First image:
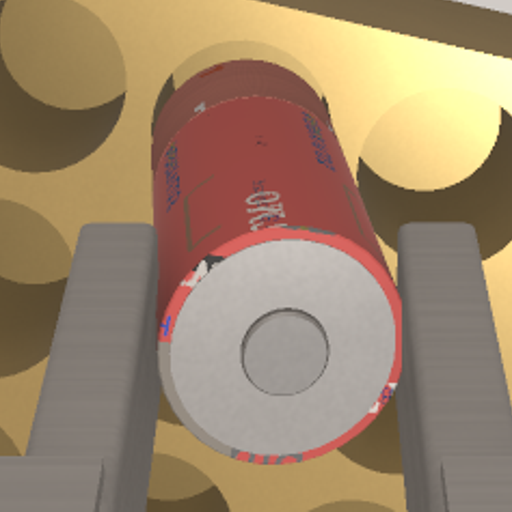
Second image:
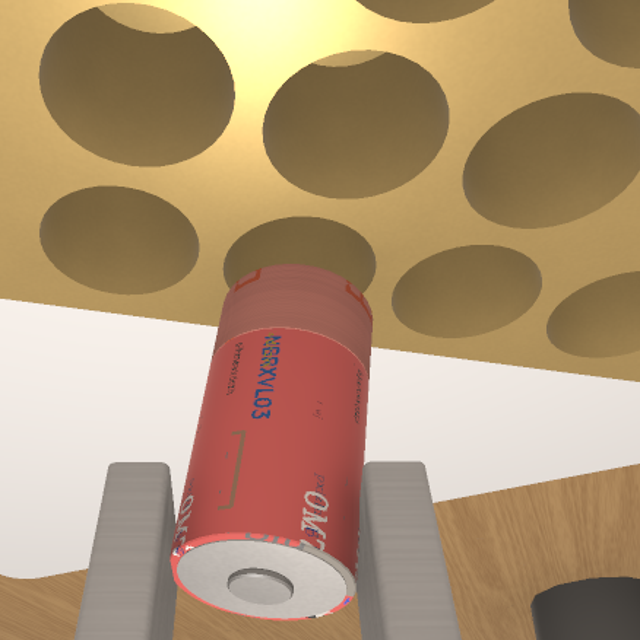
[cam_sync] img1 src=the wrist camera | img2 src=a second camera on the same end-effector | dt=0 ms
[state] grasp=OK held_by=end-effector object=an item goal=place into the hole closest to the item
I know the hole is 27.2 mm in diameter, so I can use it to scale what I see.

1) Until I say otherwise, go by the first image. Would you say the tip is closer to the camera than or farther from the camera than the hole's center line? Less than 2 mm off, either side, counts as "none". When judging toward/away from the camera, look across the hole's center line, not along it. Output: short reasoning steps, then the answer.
The first image: tip at [242, 146], hole at [241, 130]
The second image: tip at [297, 318], hole at [299, 270]
Let g be the gap along the axis, d the offset away from the first image's camera, and s the offset to the right in the first image
s ≈ 0.5 mm
In the first image it looks 2.2 mm out along the axis: 0.29 g + 0.96 d = 2.2
In the second image it looks 8.1 mm out along the axis: 0.76 g - 0.64 d - 0.12 s = 8.1
Solving: g = 10.1 mm, d = -0.8 mm
Final answer: none

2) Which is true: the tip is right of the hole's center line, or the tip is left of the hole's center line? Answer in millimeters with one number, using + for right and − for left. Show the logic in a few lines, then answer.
Tip at [242, 146], hole at [241, 130]
Gap along the axis ≈ 10.0 mm
Pushed straight in, it lands at [245, 125]
Its miss has a component of 3.3 px right
Scale that way ≈ 6.63 px/mm
Offset = 3.3 / 6.63 = 0.5 mm
Final answer: 0.5

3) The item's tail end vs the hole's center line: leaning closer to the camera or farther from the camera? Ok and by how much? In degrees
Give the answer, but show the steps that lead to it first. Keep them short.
If it were straight, the item would be seen about 18° from end-on
It's seen about 24° from end-on
Its tail end leans 24 - 18 = 6° farther from the camera, so its tip points closer to the camera
Final answer: farther, 6°

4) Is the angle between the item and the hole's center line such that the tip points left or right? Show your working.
Tip at [242, 146]
50 mm back along its center line: [284, 348]
If it were straight, that would be at [222, 301]
The difference has a component of 67.7 px right
At about 9.75 px/mm, that's 67.7 / 9.75 = 6.9 mm
Its tail end leans asin(6.9 / 50) = 8° that way, so its tip points left
Final answer: left

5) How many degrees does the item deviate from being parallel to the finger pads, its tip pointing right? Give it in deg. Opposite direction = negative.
-7

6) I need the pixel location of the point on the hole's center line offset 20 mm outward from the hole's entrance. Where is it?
[235, 175]

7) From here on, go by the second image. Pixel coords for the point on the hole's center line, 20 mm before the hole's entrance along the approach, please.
[302, 363]

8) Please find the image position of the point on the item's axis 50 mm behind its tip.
[261, 582]

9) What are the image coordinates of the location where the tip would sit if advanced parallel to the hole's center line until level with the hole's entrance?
[295, 273]

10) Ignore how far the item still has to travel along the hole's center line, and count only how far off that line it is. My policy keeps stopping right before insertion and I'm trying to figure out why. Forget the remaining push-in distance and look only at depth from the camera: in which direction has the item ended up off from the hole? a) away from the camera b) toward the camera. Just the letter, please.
a

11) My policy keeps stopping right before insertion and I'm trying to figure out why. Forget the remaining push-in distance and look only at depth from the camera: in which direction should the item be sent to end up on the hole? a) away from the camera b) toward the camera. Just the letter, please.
b
